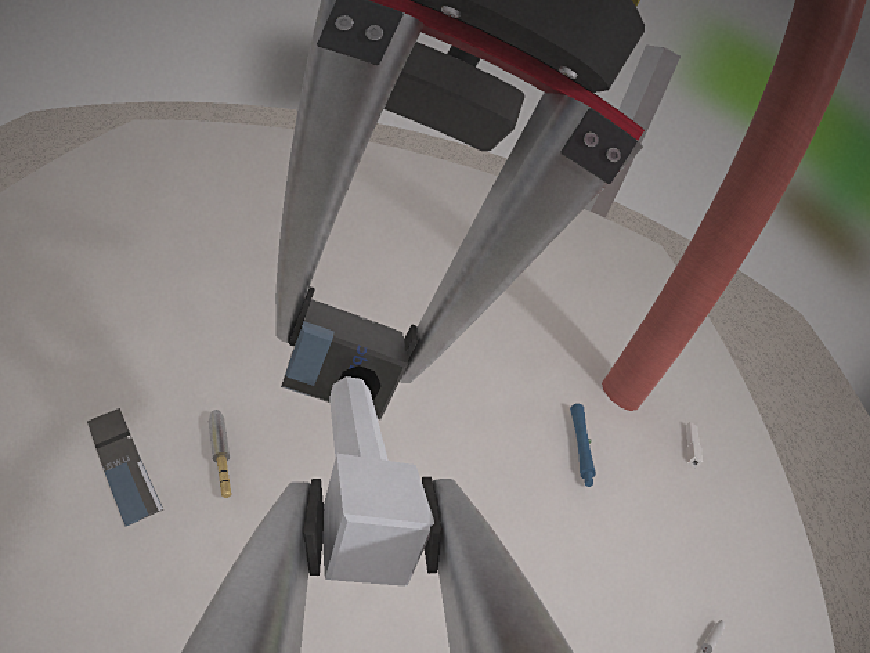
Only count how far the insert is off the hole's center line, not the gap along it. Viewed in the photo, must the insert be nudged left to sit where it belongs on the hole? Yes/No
No
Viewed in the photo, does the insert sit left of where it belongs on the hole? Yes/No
Yes
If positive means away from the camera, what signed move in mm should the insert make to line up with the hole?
+1 mm
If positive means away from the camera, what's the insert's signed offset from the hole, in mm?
-1 mm
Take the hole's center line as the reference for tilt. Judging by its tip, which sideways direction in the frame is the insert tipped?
Left
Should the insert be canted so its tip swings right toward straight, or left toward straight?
Right
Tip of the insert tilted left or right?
Left
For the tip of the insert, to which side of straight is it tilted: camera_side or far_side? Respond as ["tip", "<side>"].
["tip", "far_side"]
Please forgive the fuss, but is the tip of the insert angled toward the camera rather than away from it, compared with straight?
No
